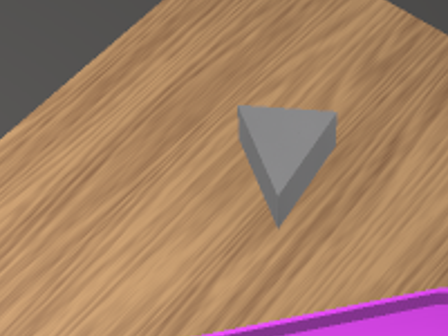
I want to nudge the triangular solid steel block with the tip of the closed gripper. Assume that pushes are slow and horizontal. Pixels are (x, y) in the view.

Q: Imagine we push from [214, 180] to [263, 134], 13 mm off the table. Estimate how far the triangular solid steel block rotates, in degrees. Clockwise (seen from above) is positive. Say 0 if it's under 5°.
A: 38
